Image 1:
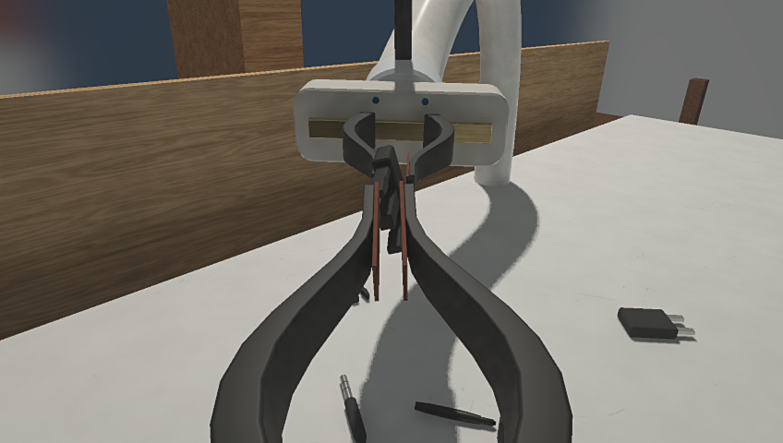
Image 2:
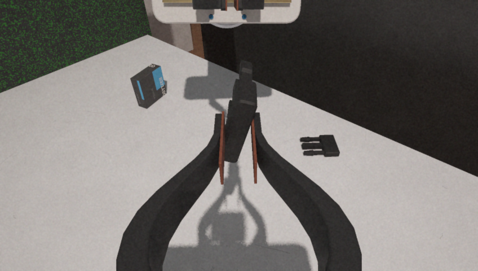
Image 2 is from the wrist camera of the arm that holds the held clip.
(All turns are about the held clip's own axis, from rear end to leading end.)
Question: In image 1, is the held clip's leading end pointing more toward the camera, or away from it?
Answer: Toward

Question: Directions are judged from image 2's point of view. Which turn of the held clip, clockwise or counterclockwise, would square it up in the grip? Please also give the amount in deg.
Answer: Counterclockwise, 16.6°
